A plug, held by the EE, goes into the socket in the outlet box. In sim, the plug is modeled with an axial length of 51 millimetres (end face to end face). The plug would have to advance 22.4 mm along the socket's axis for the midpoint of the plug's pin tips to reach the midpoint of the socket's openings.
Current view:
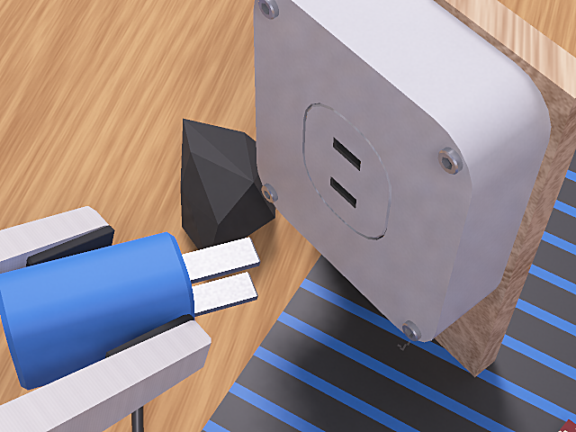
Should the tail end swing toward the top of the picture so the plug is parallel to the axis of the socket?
no
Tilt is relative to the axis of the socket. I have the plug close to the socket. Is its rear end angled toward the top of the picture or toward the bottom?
Top
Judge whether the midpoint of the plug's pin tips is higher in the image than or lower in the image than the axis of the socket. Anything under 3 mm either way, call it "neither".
lower
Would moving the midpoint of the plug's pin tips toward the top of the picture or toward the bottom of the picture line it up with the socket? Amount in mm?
5.4 mm up
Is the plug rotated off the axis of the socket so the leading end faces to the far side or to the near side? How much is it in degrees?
7 degrees to the near side
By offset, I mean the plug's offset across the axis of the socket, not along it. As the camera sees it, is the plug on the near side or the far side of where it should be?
the far side
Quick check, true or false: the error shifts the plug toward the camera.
False
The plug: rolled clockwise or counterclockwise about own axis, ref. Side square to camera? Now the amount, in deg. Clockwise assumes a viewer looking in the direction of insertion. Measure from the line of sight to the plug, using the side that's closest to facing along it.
32 degrees counterclockwise
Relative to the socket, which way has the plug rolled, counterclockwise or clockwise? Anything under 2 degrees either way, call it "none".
none
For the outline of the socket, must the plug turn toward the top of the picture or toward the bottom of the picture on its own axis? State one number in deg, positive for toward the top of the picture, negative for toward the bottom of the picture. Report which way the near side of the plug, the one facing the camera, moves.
0
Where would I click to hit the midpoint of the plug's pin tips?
x=254, y=268
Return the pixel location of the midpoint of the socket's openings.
x=344, y=173
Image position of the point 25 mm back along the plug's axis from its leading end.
x=136, y=300
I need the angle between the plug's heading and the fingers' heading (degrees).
25
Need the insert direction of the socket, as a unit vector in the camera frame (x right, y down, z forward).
[0.76, -0.52, 0.38]
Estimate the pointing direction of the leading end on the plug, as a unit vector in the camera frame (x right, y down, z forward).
[0.94, -0.24, 0.25]
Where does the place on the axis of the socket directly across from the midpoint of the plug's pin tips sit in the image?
x=258, y=232
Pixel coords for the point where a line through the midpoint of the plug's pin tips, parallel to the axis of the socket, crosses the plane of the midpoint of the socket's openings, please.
x=336, y=211
